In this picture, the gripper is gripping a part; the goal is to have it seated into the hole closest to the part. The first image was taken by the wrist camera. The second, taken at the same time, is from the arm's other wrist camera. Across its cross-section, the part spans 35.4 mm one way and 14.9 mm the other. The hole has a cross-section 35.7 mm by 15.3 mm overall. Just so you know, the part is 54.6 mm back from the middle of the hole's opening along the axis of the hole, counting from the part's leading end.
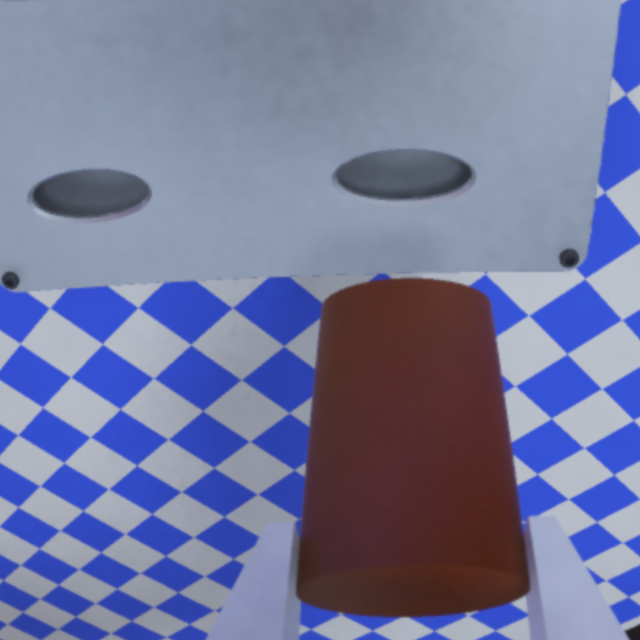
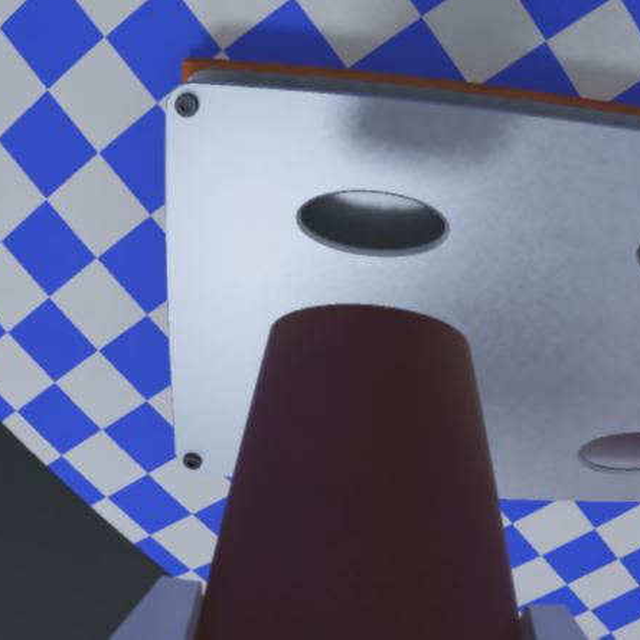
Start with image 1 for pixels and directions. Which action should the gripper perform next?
It's lined up and straight, so slide it straight in.
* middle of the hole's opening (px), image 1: (404, 178)
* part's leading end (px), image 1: (406, 306)
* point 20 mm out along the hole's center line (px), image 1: (404, 218)
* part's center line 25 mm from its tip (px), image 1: (408, 390)
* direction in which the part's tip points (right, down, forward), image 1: [-0.04, -0.72, 0.70]
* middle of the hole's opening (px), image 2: (373, 224)
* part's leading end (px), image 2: (369, 341)
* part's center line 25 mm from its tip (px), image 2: (367, 431)
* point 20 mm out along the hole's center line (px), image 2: (372, 258)
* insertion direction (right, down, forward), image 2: [0.01, -0.41, 0.91]
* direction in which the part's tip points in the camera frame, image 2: [0.01, -0.41, 0.91]
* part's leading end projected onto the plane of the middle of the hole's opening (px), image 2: (373, 224)
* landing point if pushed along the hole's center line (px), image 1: (404, 177)
